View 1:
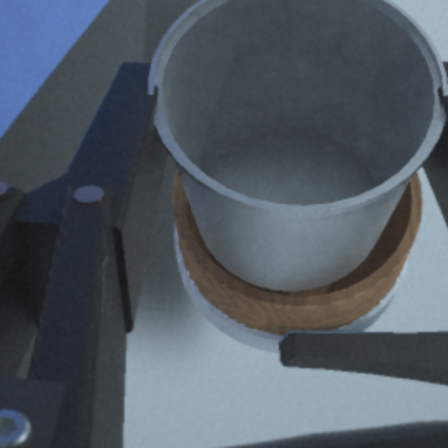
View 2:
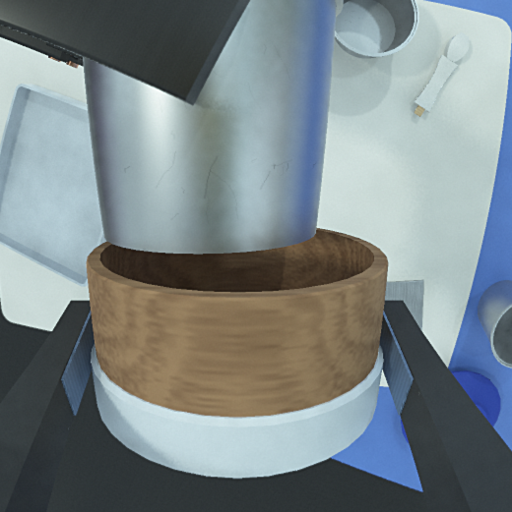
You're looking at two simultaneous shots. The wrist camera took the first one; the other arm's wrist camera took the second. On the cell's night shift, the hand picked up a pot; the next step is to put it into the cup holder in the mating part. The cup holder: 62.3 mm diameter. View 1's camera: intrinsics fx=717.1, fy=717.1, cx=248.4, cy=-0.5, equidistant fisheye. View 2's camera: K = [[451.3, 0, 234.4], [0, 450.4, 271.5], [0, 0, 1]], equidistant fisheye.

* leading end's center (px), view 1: [290, 204]
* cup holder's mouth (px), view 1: [298, 190]
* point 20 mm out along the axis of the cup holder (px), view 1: [303, 150]
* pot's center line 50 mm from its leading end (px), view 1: [298, 89]
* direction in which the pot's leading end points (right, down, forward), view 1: [0.01, 0.70, 0.71]
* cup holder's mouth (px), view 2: [237, 247]
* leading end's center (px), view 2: [209, 229]
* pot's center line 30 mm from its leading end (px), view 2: [208, 100]
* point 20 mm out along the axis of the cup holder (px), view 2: [237, 160]
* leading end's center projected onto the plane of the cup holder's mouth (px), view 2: [210, 244]
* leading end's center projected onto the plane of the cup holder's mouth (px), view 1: [289, 211]
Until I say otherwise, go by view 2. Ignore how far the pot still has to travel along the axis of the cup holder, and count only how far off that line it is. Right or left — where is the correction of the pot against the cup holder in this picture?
Right
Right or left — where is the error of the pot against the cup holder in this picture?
Left
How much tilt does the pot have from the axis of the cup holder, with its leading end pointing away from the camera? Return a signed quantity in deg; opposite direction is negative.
-1
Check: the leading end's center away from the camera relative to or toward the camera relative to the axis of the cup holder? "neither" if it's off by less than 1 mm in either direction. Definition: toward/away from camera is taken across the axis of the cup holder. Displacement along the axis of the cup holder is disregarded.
away
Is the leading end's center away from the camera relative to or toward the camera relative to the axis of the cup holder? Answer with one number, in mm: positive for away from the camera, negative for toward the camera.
3.1
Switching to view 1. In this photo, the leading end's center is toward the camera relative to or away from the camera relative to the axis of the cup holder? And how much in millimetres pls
toward, 6.8 mm
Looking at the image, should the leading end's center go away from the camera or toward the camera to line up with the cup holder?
away
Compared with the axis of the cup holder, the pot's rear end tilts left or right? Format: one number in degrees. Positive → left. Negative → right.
1
